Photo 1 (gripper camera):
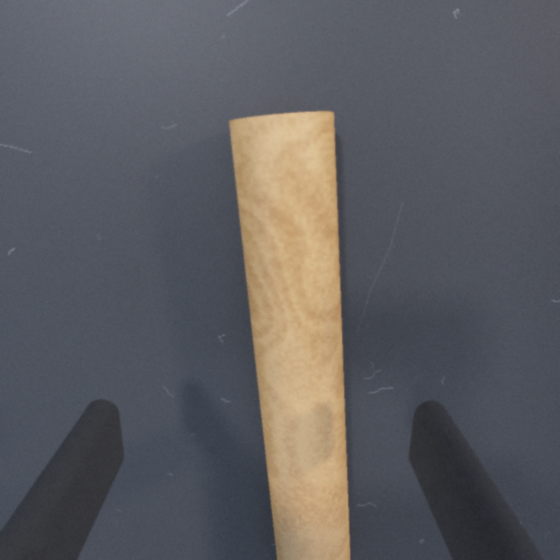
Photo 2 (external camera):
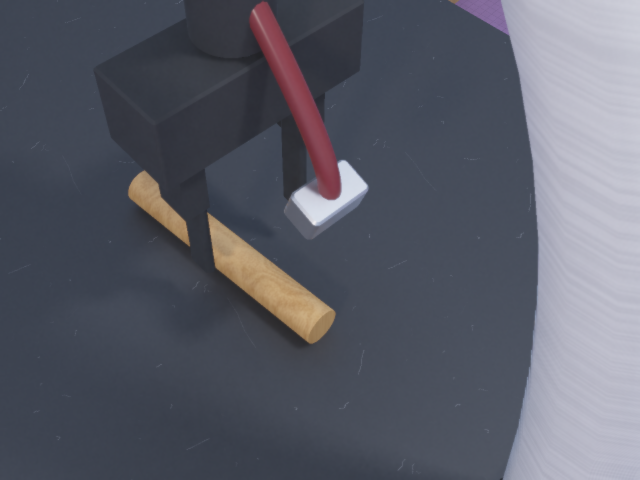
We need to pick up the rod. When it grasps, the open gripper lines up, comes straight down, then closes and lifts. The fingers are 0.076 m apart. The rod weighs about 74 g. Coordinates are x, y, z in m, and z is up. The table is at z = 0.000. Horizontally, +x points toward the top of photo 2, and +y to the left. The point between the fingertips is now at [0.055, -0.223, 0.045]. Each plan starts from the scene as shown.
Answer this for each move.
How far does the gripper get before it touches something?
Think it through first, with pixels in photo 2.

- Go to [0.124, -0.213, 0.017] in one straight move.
Path of the gripper's tip: [250, 231] to [242, 183]
Height above the table: 0.045 m to 0.017 m
After 0.044 m, a finger hits the rod at [199, 223].
Answer: About 0.044 m

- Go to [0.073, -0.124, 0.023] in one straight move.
Path of the gripper's tip: [250, 231] to [120, 229]
Height above the table: 0.045 m to 0.023 m
After 0.082 m, a finger hits the rod at [193, 207].
Answer: About 0.082 m
